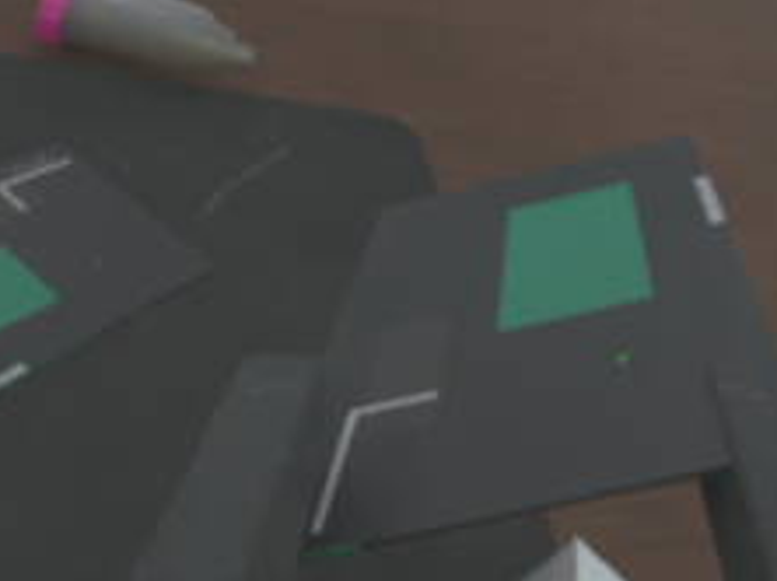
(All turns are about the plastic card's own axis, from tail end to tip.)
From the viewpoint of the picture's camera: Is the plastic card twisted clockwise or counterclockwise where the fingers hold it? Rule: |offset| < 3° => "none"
Counterclockwise
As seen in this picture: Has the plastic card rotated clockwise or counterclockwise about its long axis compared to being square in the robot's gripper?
Counterclockwise
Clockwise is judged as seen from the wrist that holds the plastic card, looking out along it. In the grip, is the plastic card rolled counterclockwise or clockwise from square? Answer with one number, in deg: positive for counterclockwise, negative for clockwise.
+16
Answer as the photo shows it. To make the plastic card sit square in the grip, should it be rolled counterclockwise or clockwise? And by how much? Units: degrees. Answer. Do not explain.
Clockwise, 16°
